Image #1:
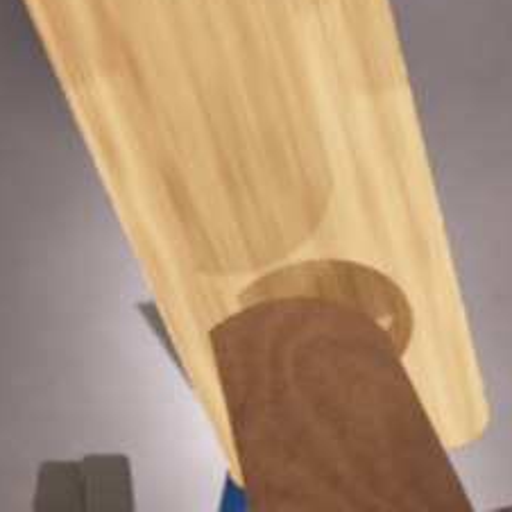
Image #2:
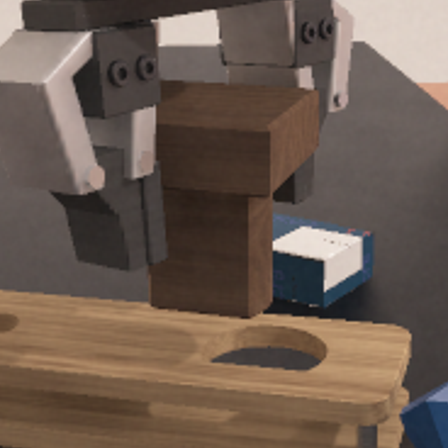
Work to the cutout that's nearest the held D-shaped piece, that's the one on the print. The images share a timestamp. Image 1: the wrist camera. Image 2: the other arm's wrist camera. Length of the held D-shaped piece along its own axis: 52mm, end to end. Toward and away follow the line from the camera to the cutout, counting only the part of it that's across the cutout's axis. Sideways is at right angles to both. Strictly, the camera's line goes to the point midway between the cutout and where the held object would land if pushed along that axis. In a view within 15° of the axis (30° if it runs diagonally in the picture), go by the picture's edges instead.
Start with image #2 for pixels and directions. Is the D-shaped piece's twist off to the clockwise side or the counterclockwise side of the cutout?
clockwise
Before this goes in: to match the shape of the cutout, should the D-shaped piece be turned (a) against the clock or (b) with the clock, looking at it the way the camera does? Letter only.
a
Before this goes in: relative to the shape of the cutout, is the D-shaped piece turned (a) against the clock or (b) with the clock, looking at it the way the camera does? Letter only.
b
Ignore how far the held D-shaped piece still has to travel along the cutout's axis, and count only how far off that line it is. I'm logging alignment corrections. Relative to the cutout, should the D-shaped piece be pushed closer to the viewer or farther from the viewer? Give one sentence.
It should be pushed farther from the viewer.
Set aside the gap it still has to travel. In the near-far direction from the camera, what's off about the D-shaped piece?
It's too near the camera.
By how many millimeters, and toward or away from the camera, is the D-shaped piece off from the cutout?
2.3 mm toward the camera.
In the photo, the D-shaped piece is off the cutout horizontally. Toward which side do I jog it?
The right side
